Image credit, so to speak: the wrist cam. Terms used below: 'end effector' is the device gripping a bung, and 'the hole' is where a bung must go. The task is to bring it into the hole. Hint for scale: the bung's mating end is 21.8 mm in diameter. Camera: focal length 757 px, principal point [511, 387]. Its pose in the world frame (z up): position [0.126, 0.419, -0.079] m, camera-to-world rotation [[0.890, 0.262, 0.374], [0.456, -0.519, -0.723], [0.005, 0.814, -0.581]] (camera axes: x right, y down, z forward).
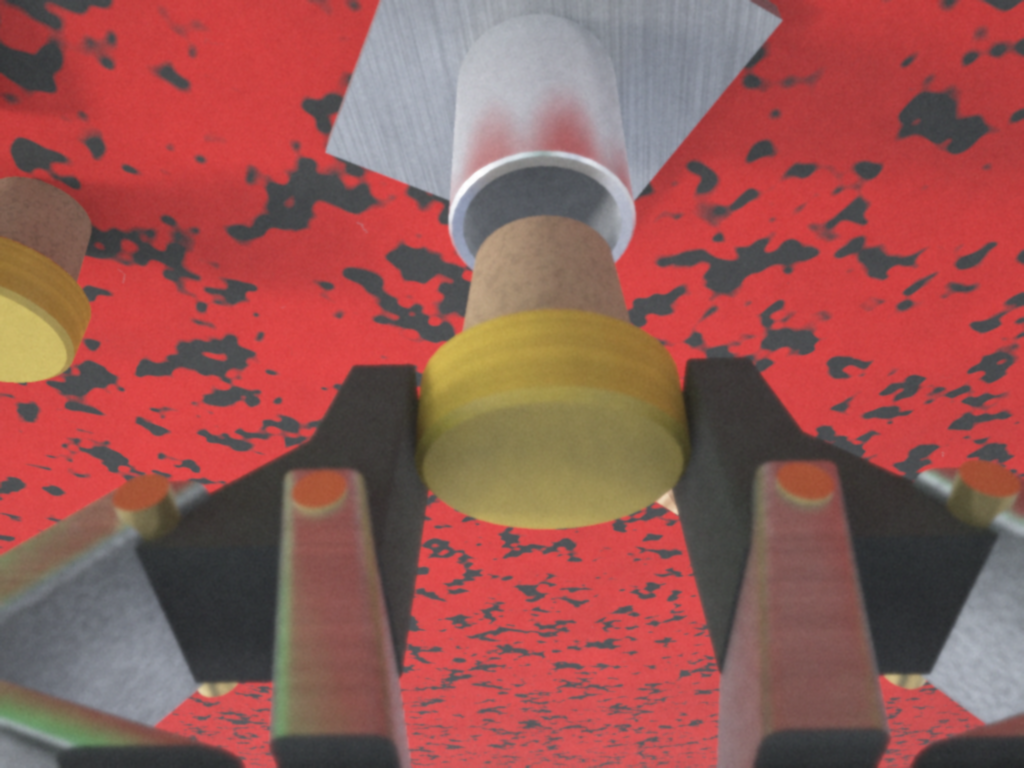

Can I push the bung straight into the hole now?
Yes. It's lined up and straight, so push it straight in.
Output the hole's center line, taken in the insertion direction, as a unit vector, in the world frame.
[0.00, 0.00, -1.00]
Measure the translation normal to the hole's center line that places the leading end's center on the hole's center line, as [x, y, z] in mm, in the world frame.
[-0.1, 0.1, 0.0]
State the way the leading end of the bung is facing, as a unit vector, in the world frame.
[0.00, 0.00, -1.00]
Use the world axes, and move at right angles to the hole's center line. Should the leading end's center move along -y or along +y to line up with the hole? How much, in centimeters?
+y, 0.01 cm
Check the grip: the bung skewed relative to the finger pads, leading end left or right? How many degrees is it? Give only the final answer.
0°
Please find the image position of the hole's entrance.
[542, 230]
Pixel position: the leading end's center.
[543, 268]
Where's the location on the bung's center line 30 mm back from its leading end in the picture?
[551, 463]
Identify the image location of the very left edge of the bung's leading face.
[475, 272]
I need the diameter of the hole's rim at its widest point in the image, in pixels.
159 px
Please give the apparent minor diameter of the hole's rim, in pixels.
118 px
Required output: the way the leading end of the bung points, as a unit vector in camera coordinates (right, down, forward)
[-0.01, -0.81, 0.58]
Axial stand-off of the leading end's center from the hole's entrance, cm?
0.73 cm
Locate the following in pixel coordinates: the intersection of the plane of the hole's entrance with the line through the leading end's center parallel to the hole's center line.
[542, 231]
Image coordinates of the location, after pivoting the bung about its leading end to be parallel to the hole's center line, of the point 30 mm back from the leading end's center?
[551, 463]
